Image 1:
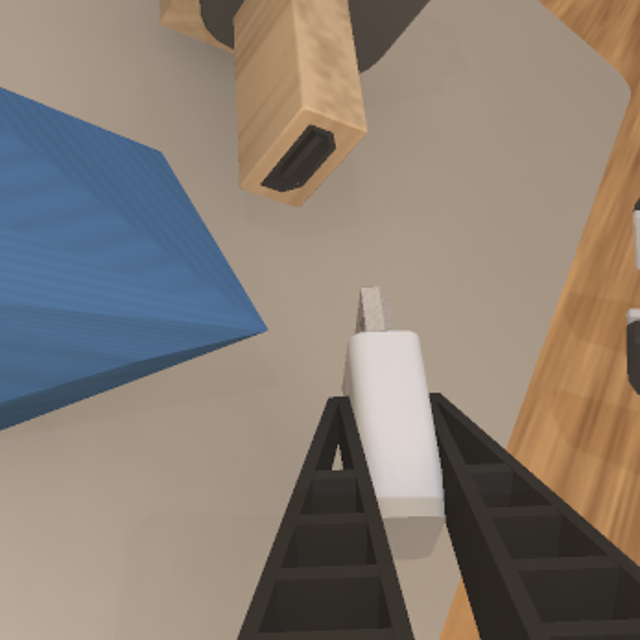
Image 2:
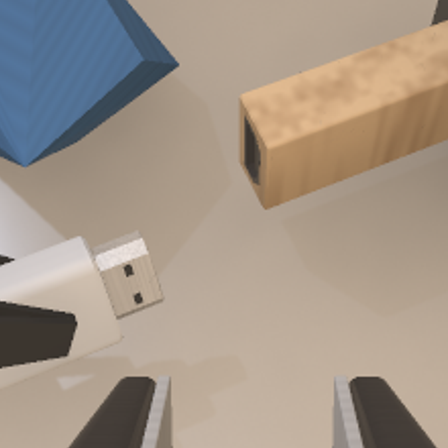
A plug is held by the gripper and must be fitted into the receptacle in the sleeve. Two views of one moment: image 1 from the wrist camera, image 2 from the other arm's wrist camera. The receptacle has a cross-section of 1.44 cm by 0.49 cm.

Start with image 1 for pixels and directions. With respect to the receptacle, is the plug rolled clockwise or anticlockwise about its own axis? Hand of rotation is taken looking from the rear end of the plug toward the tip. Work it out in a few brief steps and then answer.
Across its tip, its midline runs from [357, 311] to [385, 310]
Matched to the receptacle, that would run from [359, 307] to [383, 314]
So it's rolled about 30° anticlockwise
Answer: Anticlockwise
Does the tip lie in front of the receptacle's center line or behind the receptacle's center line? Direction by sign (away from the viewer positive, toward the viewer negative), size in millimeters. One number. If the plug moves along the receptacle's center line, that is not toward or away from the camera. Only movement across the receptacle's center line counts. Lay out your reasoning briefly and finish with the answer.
Image 1: tip at [371, 310], receptacle at [301, 161]
Image 2: tip at [153, 268], receptacle at [252, 155]
Let g be the gap along the axis, d the offset away from image 1's camera, and s the offset to the right in image 1
s ≈ 8.5 mm
In image 1 it looks 24.4 mm out along the axis: 0.74 g + 0.67 d - 0.03 s = 24.4
In image 2 it looks 12.4 mm across the axis (down is positive): 0.92 d + 0.4 s = 12.4
Solving: g = 24.5 mm, d = 9.8 mm
Answer: 9.8
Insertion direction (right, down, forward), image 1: [-0.03, -0.80, 0.60]
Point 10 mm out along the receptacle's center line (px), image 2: [201, 174]
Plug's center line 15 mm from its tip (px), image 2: [70, 301]
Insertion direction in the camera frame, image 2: [0.91, -0.36, 0.20]
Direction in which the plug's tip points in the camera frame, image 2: [0.91, -0.36, 0.20]
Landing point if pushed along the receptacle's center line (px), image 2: [281, 218]
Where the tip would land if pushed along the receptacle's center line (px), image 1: [355, 193]
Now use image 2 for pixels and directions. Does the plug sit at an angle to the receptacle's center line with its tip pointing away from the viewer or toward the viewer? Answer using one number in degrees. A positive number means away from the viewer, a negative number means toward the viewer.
0
